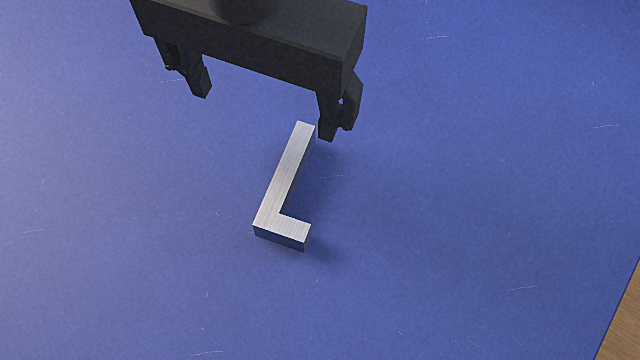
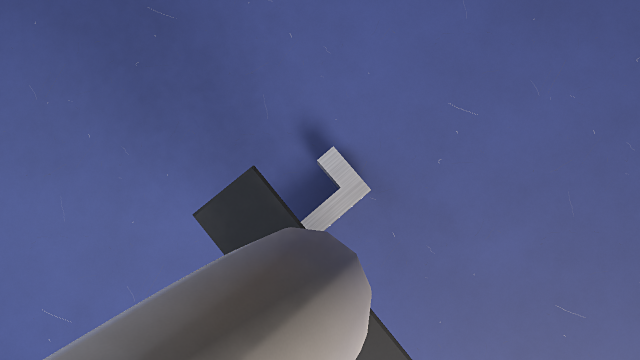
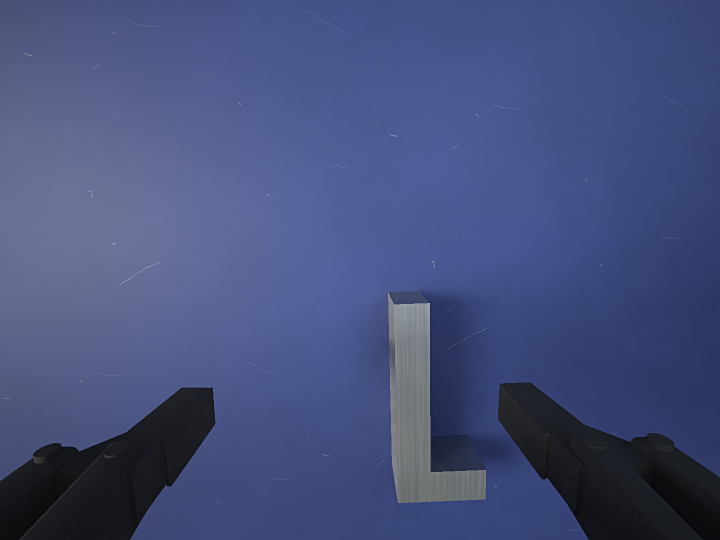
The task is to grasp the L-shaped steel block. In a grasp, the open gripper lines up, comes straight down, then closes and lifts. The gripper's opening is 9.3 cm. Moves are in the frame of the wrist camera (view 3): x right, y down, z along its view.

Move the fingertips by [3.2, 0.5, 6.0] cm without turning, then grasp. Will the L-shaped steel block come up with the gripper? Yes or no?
Yes

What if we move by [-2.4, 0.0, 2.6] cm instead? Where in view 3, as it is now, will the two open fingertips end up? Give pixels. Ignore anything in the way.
[184, 378] and [413, 375]

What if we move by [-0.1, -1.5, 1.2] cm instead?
[226, 351] and [480, 348]

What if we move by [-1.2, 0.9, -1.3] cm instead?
[152, 457] and [475, 451]

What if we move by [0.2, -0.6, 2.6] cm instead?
[248, 363] and [475, 359]
